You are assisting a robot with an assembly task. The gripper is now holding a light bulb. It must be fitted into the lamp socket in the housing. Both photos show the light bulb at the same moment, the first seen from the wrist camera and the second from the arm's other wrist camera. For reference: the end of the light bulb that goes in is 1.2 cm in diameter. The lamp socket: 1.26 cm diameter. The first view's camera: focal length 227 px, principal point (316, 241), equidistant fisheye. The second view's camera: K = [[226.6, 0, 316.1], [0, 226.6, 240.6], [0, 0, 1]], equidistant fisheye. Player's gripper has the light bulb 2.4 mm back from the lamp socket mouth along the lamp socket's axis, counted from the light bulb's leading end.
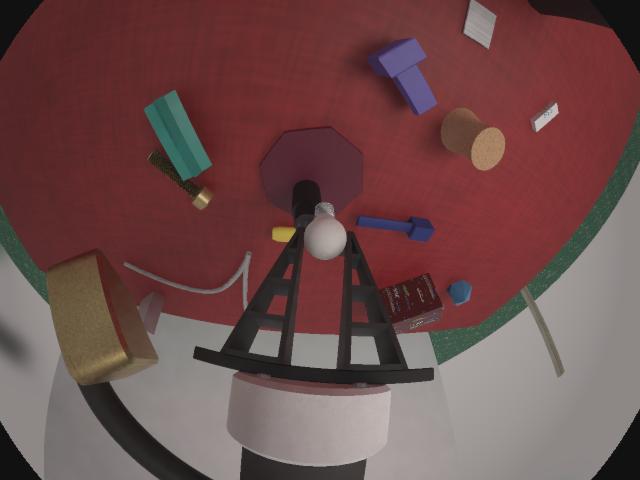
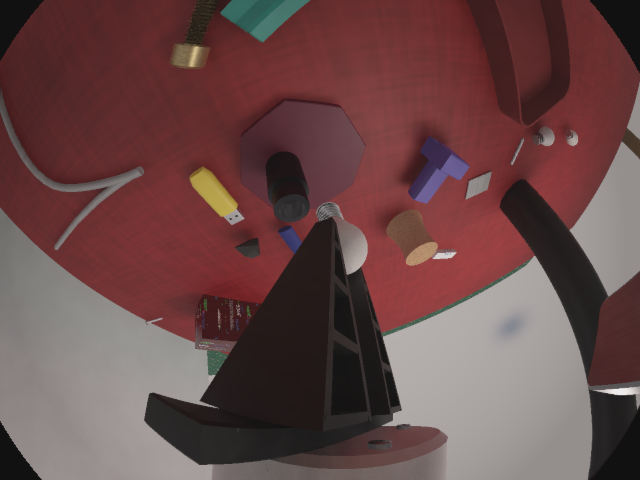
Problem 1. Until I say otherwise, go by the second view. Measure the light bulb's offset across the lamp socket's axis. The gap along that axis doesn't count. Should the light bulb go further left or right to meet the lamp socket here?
left
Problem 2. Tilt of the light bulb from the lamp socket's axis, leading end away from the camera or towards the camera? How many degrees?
4° away
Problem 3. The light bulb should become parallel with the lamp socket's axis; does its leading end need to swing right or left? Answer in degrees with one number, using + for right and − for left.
-1
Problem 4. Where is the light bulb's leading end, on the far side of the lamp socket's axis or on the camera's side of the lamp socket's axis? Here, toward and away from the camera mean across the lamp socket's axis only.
far side
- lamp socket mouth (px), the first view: (307, 225)
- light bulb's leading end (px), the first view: (324, 209)
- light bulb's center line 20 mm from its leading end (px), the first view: (324, 230)
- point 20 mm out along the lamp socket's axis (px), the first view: (309, 246)
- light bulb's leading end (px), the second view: (327, 210)
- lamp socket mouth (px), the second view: (292, 209)
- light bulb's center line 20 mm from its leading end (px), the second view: (337, 238)
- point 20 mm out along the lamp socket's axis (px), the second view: (298, 239)
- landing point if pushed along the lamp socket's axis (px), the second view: (326, 207)
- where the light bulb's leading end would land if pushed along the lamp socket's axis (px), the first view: (323, 207)
